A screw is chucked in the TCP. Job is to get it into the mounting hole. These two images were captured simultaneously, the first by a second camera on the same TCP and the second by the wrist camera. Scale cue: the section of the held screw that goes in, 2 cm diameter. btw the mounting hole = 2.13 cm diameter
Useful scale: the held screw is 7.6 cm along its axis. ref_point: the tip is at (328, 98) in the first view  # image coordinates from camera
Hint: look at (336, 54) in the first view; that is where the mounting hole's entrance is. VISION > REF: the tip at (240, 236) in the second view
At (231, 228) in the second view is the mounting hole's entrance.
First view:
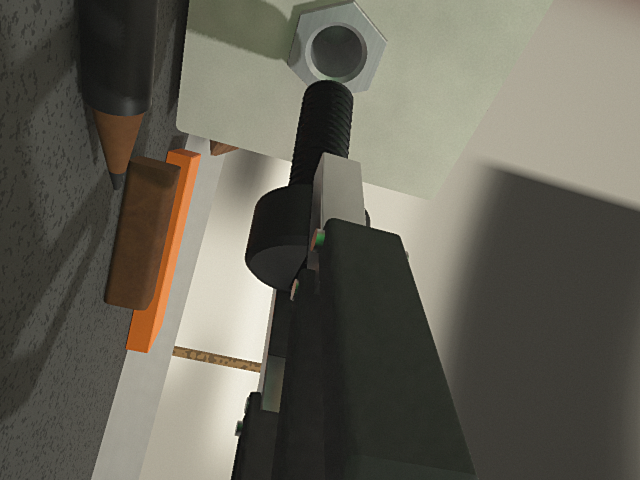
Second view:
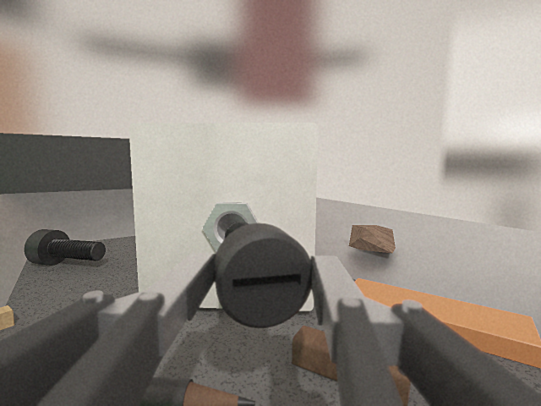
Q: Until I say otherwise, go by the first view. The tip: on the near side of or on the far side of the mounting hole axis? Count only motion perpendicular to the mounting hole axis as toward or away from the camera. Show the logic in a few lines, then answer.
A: The first view: tip at (328, 98), mounting hole at (336, 54)
The second view: tip at (240, 236), mounting hole at (231, 228)
Let g be the gap along the axis, d the offset away from the first view's camera, and s the offset to the right in the first view
s ≈ -2.4 mm
In the first view it looks 16.0 mm out along the axis: 0.36 g + 0.93 d + 0.01 s = 16.0
In the second view it looks 0.3 mm out along the axis: 0.29 g - 0.79 d - 0.55 s = 0.3
Solving: g = 21.1 mm, d = 9.0 mm
So: far side
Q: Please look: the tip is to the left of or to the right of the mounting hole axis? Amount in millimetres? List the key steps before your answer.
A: Tip at (328, 98), mounting hole at (336, 54)
Gap along the axis ≈ 21.1 mm
Pushed straight in, it lands at (329, 75)
Its miss has a component of 5.8 px left
Scale that way ≈ 2.42 px/mm
Offset = 5.8 / 2.42 = 2.4 mm
So: 2.4 mm left
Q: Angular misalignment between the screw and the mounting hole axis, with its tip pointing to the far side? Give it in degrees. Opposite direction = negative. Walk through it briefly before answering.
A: If it were straight, the screw would be seen about 26° from end-on
It's seen about 43° from end-on
Its tail end leans 43 - 26 = 17° to the far side, so its tip points to the near side
So: -17
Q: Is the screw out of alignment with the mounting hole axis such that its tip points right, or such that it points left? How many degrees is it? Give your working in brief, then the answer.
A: Tip at (328, 98)
50 mm back along its center line: (314, 203)
If it were straight, that would be at (324, 172)
The difference has a component of 9.5 px left
At about 3.11 px/mm, that's 9.5 / 3.11 = 3.1 mm
Its tail end leans asin(3.1 / 50) = 4° that way, so its tip points right
So: 4 degrees right
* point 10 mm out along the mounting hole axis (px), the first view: (335, 64)
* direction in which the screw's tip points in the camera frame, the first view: [0.10, -0.85, 0.51]
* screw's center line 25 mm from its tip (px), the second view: (246, 246)
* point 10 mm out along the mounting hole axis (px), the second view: (228, 232)
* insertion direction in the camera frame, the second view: [0.05, -0.14, 0.99]
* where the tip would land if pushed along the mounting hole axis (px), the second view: (244, 228)
